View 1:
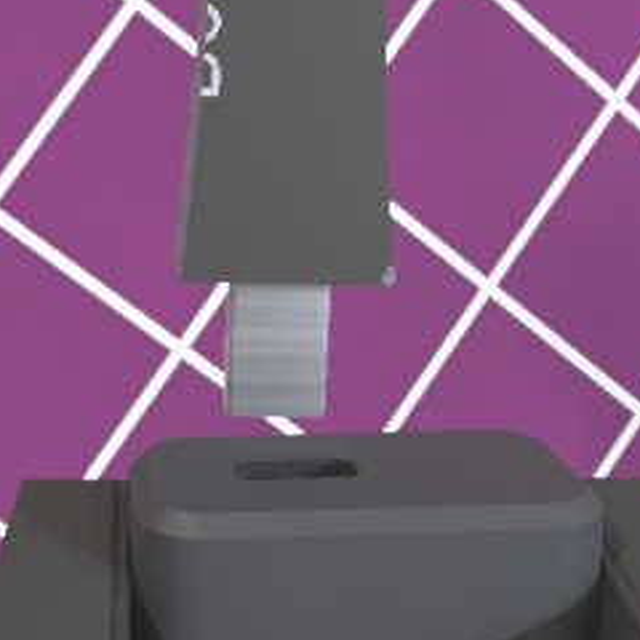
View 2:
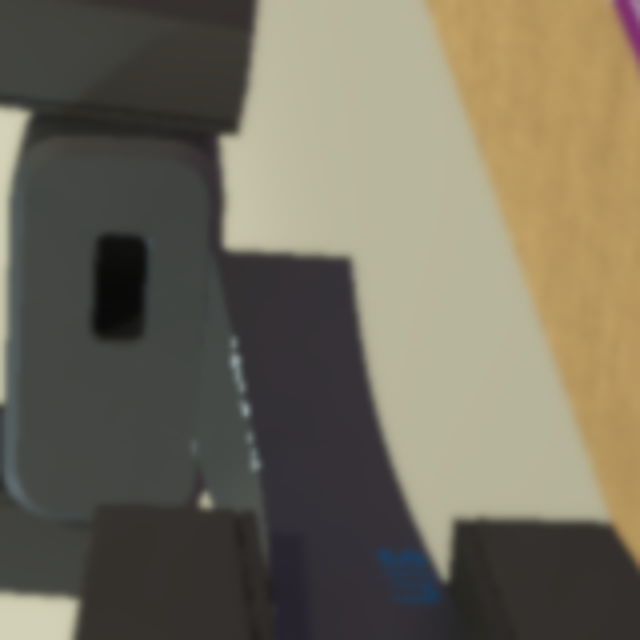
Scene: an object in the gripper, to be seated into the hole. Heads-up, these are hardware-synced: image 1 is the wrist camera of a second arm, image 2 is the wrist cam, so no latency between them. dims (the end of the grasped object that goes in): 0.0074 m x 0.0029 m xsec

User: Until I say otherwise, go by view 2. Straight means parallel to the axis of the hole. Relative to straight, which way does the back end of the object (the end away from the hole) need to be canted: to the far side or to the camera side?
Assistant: Camera side
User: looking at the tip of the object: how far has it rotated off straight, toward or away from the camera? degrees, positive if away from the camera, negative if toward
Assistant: -2°
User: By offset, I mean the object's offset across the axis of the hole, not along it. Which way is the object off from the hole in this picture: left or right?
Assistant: right
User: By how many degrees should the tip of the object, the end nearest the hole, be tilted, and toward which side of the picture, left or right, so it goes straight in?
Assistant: 2° to the right
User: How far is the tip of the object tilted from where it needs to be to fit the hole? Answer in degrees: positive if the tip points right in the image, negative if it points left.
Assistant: -2°
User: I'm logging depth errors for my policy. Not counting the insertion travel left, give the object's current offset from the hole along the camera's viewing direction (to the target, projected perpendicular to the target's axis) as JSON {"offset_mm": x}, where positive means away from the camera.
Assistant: {"offset_mm": 1}
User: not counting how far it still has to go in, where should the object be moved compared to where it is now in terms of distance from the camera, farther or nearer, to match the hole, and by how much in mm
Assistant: nearer, 1 mm
